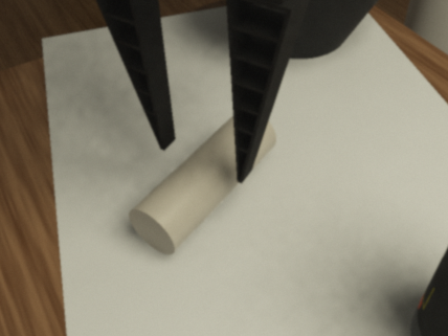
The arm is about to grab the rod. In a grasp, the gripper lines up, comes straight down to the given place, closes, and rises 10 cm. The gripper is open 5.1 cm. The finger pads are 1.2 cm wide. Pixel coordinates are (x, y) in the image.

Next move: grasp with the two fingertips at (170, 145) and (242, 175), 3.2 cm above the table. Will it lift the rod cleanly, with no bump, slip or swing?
No
